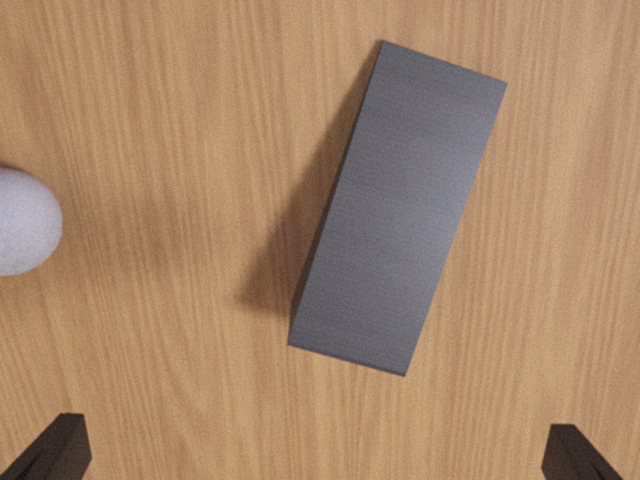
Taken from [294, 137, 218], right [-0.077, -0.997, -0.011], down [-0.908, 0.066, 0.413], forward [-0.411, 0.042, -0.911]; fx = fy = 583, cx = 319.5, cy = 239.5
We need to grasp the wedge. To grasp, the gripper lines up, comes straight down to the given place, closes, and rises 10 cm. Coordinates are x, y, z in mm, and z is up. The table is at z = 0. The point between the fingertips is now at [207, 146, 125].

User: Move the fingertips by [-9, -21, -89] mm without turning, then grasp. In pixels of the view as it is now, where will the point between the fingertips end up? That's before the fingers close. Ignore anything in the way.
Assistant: [382, 273]

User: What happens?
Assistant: The fingers miss it, and close on air.

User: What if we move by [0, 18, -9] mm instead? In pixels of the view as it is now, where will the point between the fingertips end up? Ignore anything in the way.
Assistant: [239, 414]

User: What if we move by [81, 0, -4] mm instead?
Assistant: [276, 25]

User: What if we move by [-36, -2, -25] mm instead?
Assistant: [336, 477]

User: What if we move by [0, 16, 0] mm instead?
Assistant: [242, 444]
